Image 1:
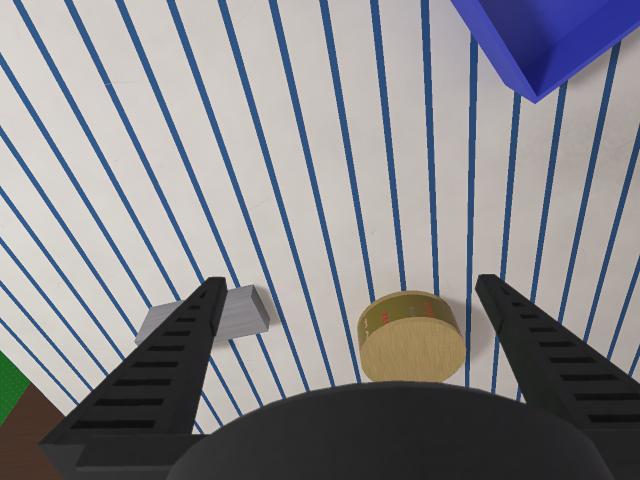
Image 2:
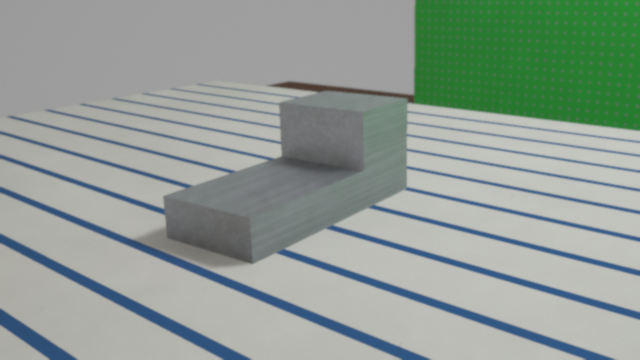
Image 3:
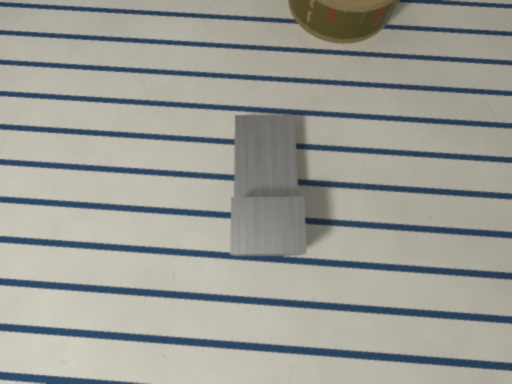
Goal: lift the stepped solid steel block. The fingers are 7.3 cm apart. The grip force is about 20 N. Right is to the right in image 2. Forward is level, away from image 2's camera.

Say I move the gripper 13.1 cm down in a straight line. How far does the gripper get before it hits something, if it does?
All the way
